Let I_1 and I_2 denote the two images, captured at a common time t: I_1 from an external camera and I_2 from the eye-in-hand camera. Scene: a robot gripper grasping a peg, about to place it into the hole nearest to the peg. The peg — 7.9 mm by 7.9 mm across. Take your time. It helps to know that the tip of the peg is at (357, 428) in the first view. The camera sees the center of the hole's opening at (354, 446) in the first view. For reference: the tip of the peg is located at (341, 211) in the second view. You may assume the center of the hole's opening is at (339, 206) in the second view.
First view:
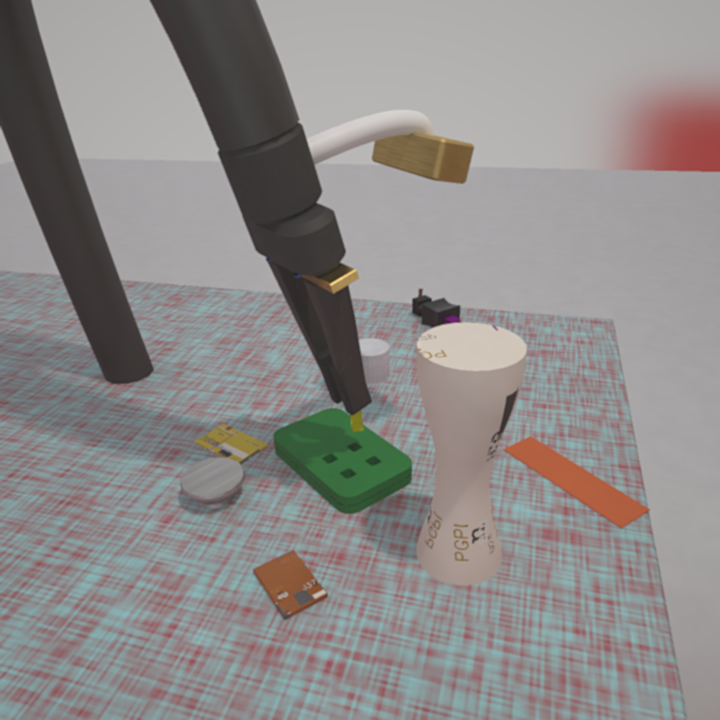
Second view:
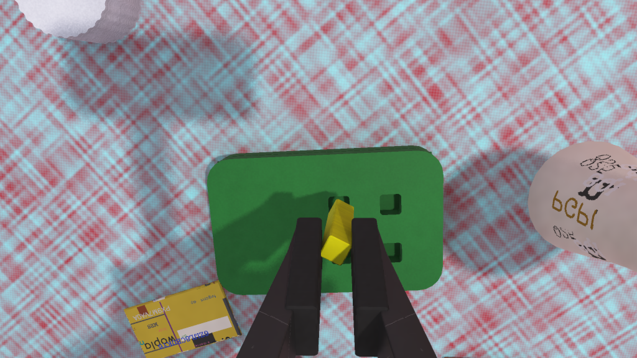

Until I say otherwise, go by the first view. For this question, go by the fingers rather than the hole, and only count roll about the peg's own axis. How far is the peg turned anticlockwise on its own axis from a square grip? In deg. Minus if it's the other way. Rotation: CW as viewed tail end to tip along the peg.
-27
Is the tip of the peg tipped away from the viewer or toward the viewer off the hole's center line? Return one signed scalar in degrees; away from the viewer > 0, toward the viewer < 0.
-1
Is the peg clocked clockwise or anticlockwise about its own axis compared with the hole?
clockwise
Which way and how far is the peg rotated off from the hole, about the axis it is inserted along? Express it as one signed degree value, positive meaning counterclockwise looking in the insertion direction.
-30°
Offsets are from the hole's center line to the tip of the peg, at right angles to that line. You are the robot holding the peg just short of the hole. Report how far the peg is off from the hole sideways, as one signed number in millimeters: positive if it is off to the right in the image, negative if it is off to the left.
+2.7 mm
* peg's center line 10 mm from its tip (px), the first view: (356, 416)
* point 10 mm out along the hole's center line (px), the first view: (354, 435)
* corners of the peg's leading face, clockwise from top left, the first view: (351, 426), (362, 424), (363, 430), (352, 432)
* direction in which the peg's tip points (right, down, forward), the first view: [0.09, 0.89, 0.45]
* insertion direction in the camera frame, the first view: [0.03, 0.88, 0.46]
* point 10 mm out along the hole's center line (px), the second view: (339, 213)
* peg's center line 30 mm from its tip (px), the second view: (336, 241)
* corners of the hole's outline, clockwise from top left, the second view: (328, 196), (349, 195), (350, 216), (329, 217)
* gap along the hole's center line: 1.52 cm
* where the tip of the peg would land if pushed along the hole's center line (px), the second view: (341, 200)
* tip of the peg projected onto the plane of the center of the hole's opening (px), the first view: (358, 446)
